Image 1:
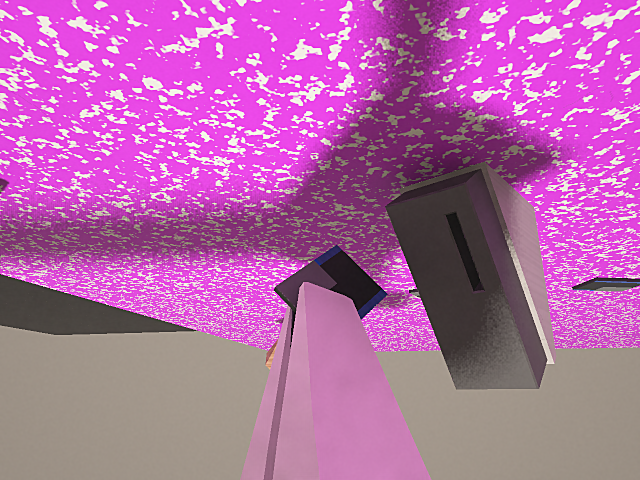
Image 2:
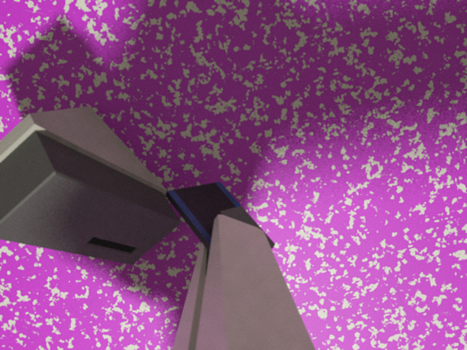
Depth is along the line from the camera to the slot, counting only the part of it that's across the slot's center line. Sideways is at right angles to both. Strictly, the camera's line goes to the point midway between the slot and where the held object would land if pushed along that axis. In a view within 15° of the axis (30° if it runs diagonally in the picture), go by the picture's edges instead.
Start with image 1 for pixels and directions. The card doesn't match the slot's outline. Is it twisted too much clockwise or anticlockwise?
anticlockwise

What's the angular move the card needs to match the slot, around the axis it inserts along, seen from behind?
31.6 degrees clockwise

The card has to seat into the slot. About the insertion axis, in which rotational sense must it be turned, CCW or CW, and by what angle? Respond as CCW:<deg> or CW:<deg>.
CW:31.6

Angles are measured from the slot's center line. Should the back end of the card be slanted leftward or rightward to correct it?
It should be slanted rightward.

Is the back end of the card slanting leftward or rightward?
It slants leftward.

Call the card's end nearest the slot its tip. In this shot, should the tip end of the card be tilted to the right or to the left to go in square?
It should be tilted to the left.

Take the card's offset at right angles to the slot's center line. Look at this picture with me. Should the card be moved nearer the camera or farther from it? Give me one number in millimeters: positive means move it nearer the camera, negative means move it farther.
+30 mm

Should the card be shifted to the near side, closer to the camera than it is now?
Yes

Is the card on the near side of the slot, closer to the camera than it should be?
No

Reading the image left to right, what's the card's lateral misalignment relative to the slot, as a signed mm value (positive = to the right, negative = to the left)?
-19 mm

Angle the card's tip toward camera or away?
away

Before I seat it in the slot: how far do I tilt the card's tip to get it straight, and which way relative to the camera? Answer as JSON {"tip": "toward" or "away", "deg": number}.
{"tip": "away", "deg": 4.4}
